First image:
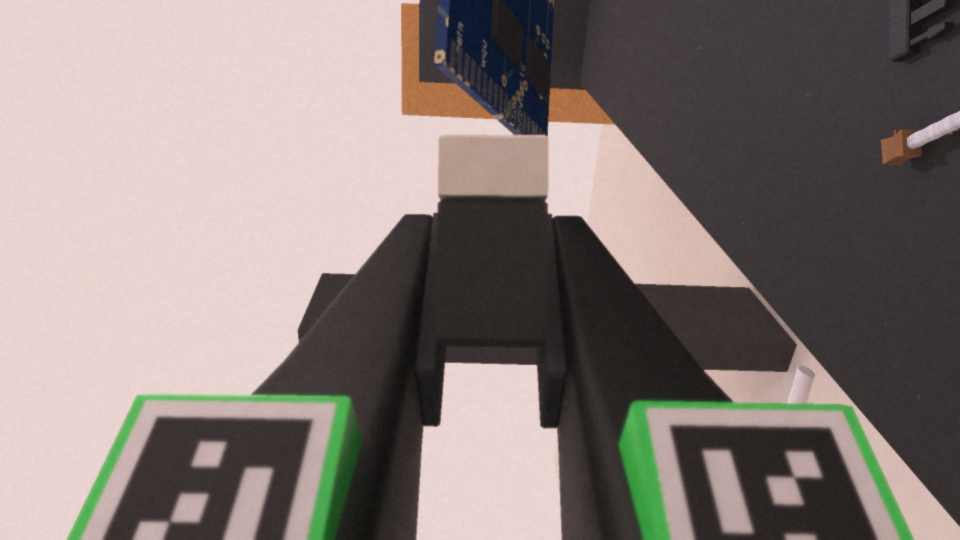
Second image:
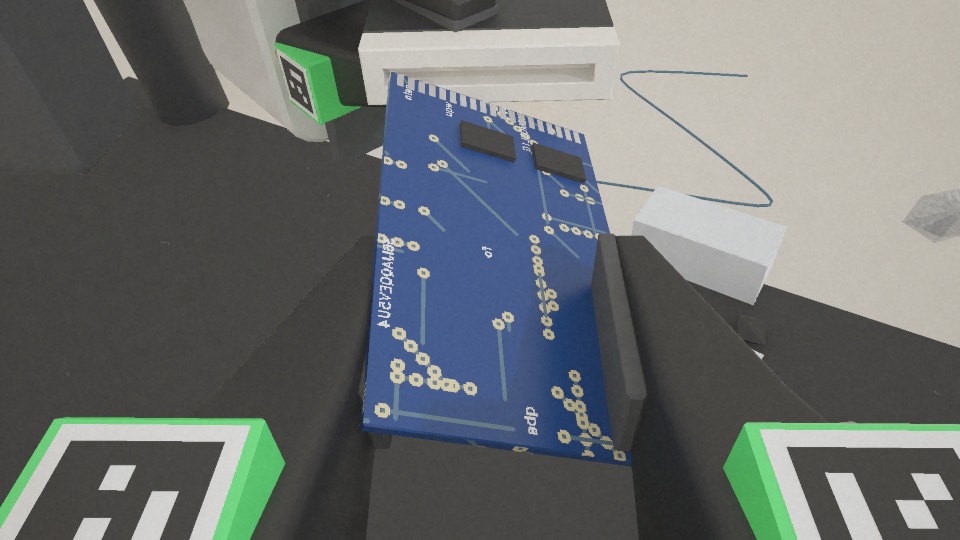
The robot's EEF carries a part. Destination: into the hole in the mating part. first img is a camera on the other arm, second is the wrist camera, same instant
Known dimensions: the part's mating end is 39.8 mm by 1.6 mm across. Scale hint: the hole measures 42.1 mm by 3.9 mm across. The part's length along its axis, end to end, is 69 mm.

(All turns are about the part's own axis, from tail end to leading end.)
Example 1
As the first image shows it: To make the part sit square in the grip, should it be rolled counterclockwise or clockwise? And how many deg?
23.9° clockwise
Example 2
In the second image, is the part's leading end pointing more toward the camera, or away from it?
Away
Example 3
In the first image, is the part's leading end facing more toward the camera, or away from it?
Toward
